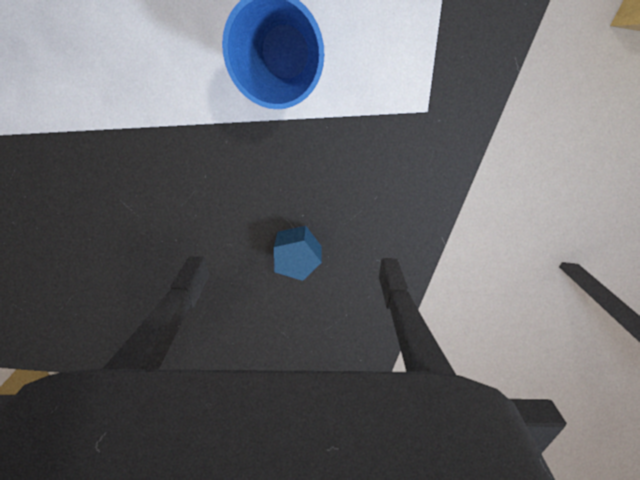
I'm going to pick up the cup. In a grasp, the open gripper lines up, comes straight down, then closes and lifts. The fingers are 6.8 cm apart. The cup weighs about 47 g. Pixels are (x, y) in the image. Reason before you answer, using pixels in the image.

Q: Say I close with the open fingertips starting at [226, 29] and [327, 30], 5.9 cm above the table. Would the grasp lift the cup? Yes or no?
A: Way in: clear.
The fingers overlap it by 2.2 cm from their tips.
Width at the pads: 6.0 cm
Once gripped, the pads press on it about 5° from head-on.
Weight: about 47 g
Center of mass: [281, 53], 1.4 cm horizontally from the middle of where it's gripped
The pads can hold that.
Answer: Yes
